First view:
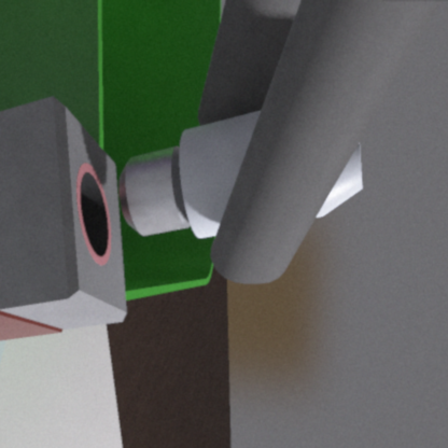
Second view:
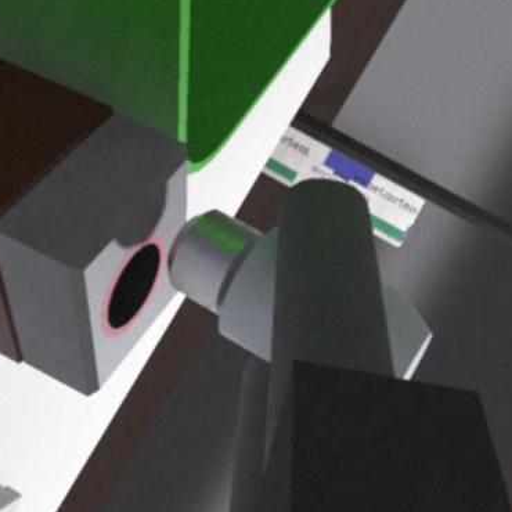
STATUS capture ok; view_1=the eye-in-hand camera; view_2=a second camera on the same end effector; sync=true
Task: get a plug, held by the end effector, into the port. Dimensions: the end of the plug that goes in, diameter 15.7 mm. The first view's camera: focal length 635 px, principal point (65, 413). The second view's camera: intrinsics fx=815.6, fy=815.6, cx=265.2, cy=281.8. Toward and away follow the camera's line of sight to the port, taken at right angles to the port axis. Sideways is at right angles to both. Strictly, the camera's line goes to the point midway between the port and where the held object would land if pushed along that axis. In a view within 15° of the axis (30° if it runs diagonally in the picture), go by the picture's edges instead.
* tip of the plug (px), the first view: (128, 199)
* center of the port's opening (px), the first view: (94, 215)
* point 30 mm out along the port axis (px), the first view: (251, 182)
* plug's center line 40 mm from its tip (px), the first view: (335, 154)
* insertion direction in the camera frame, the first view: [-0.92, 0.08, 0.38]
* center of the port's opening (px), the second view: (134, 286)
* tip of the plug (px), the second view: (185, 243)
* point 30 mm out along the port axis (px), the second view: (288, 361)
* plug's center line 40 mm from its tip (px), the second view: (388, 357)
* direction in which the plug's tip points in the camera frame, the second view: [-0.84, -0.47, 0.26]
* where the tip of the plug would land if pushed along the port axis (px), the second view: (163, 232)
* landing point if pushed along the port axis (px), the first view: (108, 203)
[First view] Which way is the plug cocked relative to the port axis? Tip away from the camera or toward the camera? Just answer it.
away
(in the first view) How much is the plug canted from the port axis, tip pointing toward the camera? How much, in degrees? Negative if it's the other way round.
-4
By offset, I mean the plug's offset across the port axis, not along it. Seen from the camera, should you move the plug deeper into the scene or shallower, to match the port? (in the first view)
Shallower
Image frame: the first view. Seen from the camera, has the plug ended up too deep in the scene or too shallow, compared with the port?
Too deep
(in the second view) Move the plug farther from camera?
No
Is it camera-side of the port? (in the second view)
No.
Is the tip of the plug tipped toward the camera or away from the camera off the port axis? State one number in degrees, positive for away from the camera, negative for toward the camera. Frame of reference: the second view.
1
